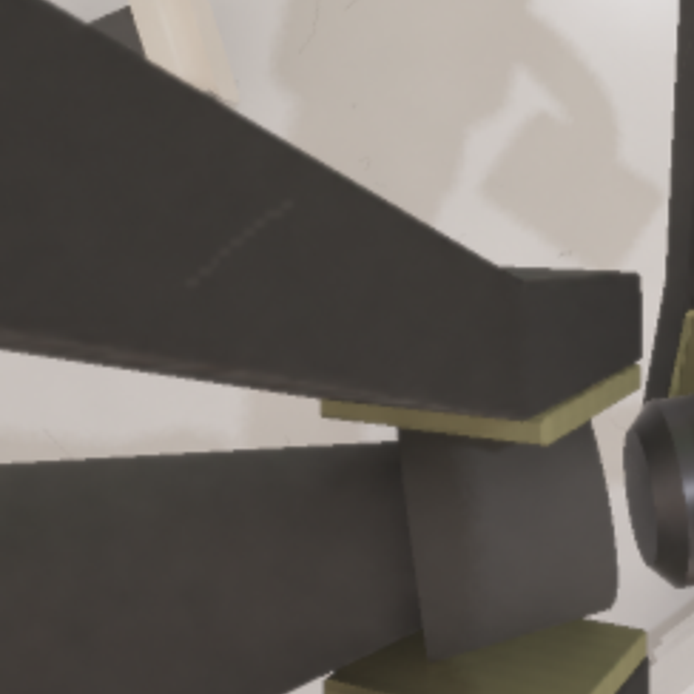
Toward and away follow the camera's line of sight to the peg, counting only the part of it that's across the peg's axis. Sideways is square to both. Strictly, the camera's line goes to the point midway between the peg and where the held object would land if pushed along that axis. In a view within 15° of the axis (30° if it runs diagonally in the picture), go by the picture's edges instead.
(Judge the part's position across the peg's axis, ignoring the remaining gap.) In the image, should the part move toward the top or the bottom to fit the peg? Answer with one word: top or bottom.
bottom

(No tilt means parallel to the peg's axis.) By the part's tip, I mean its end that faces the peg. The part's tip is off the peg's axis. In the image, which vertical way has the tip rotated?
Up

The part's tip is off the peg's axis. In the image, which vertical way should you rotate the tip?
Down

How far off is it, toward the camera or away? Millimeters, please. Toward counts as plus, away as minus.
-4.6 mm

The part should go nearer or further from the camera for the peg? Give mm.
Nearer, 4.6 mm.

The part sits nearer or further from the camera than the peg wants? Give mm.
Further, 4.6 mm.
